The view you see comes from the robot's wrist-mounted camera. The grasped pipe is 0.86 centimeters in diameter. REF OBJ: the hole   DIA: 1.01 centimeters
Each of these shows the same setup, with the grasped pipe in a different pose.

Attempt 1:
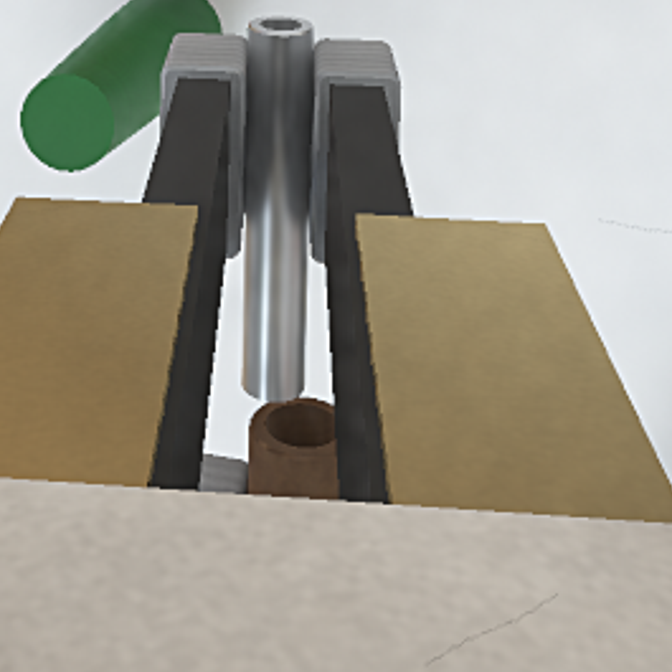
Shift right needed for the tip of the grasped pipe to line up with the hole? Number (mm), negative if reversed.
+4.1
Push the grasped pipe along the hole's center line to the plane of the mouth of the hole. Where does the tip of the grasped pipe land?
[272, 424]

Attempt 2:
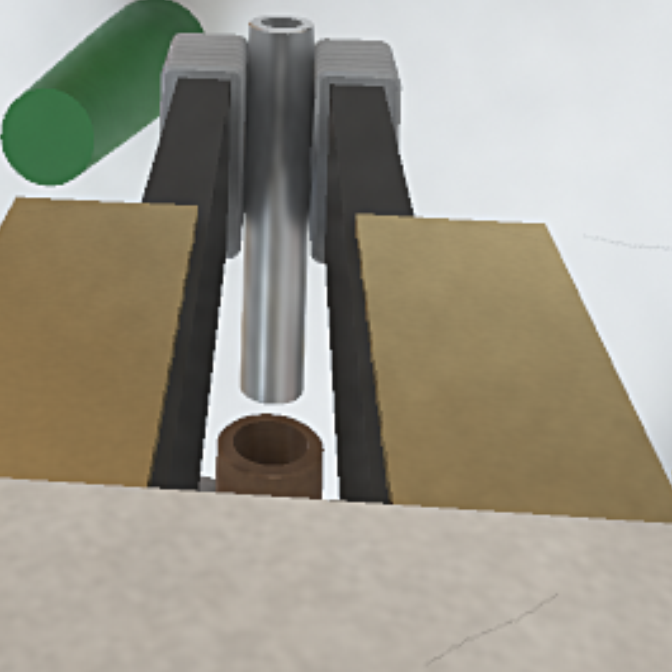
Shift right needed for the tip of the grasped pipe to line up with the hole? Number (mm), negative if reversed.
0.0
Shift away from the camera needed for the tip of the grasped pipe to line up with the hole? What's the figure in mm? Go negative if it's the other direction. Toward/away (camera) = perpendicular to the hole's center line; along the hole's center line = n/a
0.0
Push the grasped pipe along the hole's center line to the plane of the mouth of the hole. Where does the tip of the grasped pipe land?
[270, 442]

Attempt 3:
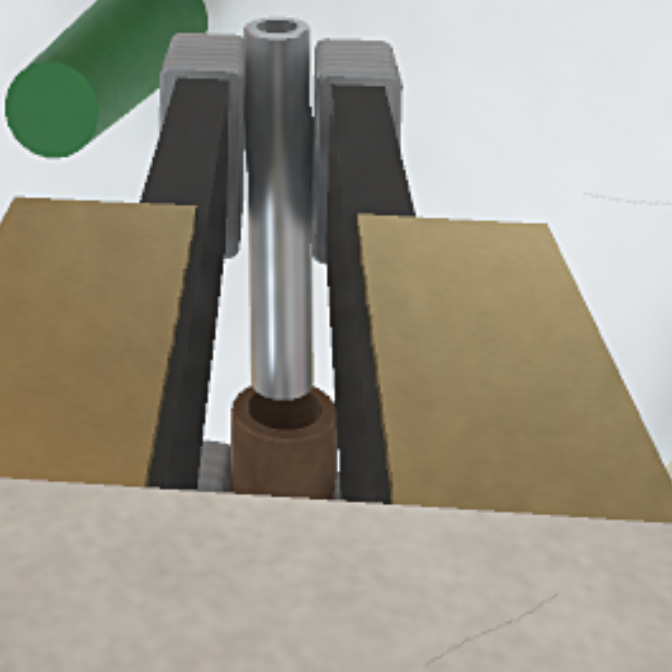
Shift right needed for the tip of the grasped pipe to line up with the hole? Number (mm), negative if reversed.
+0.3
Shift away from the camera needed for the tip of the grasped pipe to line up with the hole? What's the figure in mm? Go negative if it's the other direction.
+0.1
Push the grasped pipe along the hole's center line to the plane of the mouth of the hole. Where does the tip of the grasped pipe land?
[282, 408]

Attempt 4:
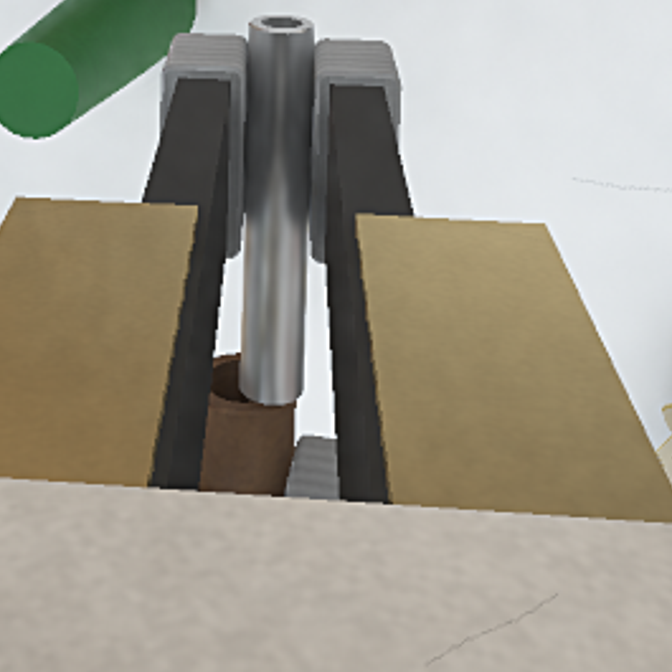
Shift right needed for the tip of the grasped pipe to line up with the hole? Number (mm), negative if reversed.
-3.9
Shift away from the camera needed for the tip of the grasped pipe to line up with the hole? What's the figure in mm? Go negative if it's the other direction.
+1.8
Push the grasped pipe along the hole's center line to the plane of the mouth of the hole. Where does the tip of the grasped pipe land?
[271, 389]

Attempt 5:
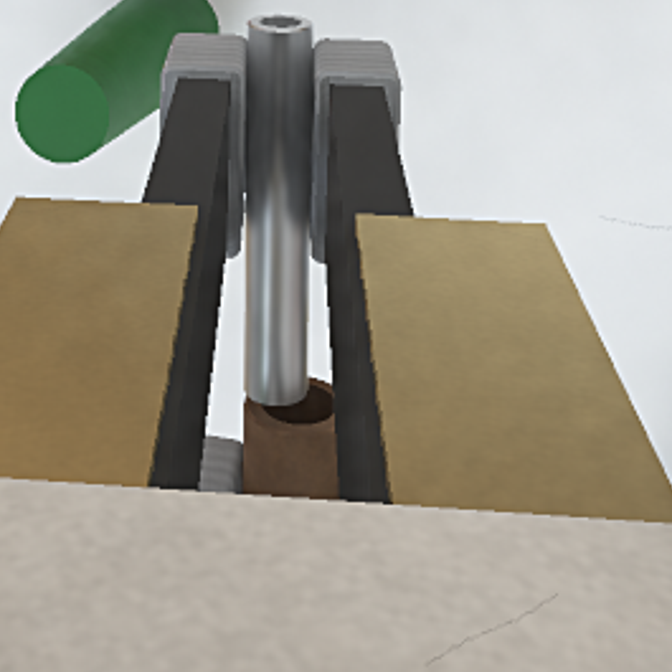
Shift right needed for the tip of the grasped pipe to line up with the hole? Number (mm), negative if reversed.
+3.1
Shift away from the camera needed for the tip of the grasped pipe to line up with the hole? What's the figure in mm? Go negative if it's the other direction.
-1.3
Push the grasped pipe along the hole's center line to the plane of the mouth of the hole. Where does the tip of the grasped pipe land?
[275, 396]

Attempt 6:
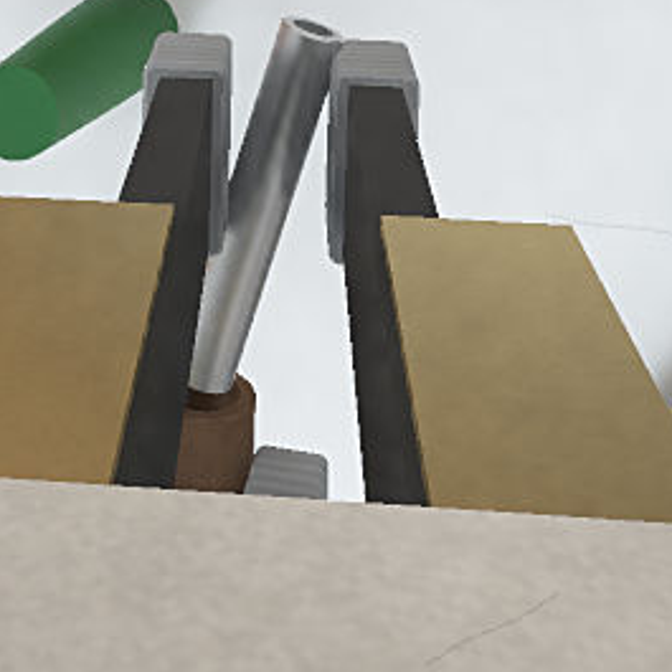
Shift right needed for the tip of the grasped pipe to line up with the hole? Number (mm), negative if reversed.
+0.4
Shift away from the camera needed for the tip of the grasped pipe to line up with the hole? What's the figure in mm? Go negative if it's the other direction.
+6.8
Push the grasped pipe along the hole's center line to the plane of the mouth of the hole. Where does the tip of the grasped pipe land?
[201, 418]
